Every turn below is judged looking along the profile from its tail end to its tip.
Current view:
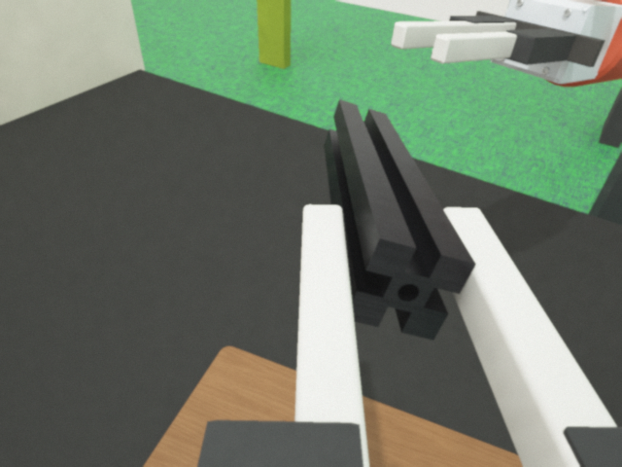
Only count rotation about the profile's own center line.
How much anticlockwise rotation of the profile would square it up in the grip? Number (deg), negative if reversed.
16.0

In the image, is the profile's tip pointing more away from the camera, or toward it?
away
